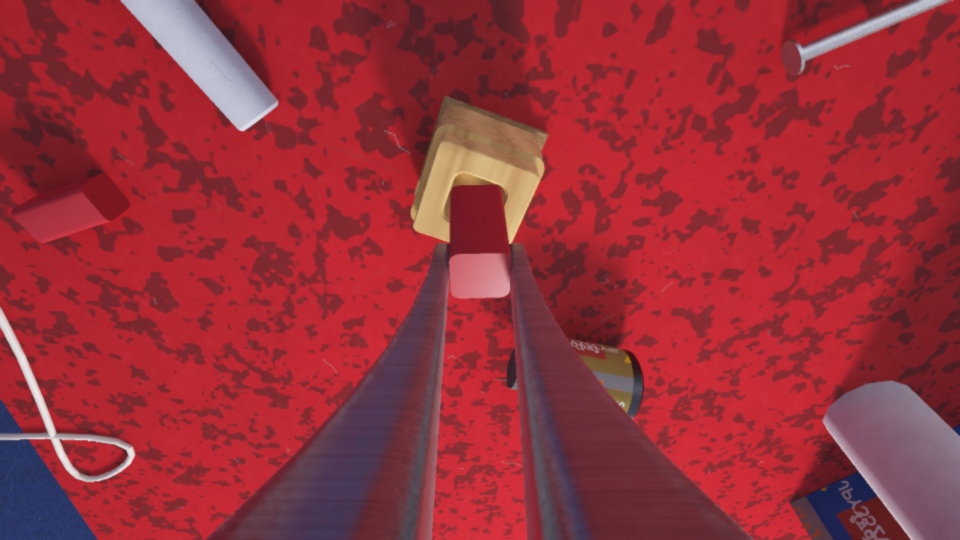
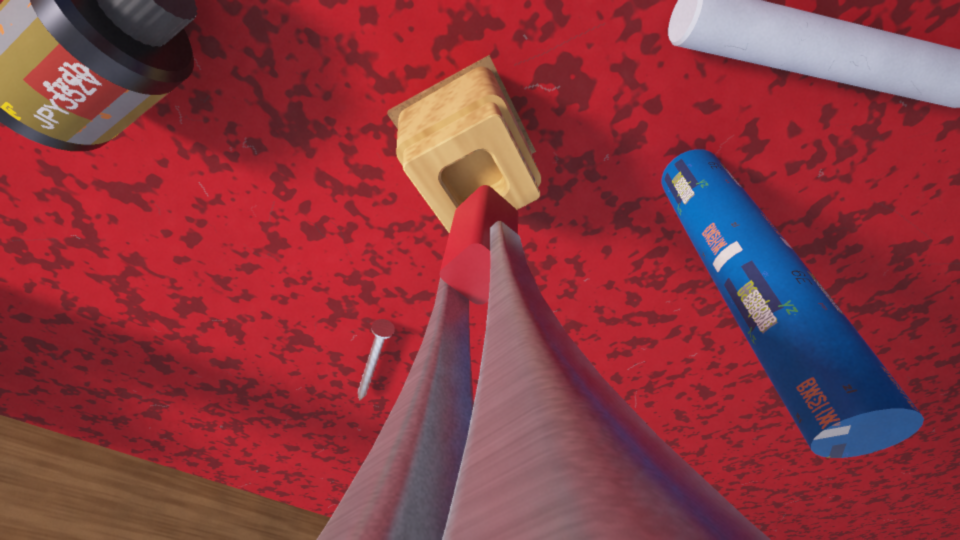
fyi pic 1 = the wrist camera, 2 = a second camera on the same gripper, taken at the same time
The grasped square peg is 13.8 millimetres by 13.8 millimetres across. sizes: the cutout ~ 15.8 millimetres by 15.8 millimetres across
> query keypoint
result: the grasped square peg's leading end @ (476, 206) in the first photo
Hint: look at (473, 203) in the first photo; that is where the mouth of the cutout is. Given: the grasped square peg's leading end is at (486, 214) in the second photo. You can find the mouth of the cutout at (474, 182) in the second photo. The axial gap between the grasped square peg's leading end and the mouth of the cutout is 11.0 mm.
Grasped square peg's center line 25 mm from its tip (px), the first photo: (479, 269)
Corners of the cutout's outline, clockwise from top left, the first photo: (457, 170), (508, 189), (489, 234), (440, 217)
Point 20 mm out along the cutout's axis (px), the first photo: (469, 235)
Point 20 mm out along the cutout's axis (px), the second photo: (482, 222)
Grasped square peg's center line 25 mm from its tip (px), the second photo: (478, 268)
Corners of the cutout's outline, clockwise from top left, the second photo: (436, 173), (486, 147), (510, 190), (463, 214)
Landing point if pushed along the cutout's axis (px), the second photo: (482, 193)
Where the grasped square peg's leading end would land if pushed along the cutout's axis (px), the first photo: (477, 190)

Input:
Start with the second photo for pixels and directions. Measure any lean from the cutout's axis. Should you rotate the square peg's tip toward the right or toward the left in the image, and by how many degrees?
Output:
Toward the left, 10°

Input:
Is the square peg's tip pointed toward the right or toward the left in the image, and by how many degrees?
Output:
Toward the right, 10°

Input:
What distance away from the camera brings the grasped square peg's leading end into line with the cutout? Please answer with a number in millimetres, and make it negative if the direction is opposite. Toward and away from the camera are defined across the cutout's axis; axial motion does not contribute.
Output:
-4.0

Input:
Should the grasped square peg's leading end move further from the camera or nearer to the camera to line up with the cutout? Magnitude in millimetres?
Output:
Nearer, 4.0 mm

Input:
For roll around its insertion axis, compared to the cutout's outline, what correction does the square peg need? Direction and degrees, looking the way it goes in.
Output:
Clockwise 20°

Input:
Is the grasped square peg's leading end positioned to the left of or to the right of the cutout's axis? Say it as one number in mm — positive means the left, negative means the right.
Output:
-1.5

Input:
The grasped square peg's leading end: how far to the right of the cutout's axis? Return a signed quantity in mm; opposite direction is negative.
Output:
1.5

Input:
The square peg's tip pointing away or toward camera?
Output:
away

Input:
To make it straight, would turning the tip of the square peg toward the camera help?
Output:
Yes
